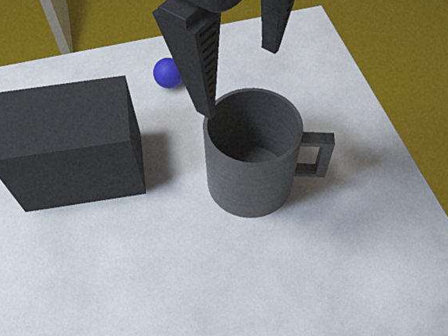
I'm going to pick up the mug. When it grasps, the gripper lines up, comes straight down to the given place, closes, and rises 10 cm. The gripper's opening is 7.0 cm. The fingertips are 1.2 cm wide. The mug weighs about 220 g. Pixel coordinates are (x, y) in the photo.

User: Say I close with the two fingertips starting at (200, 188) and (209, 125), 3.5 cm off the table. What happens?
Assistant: It slips out as the fingers close.
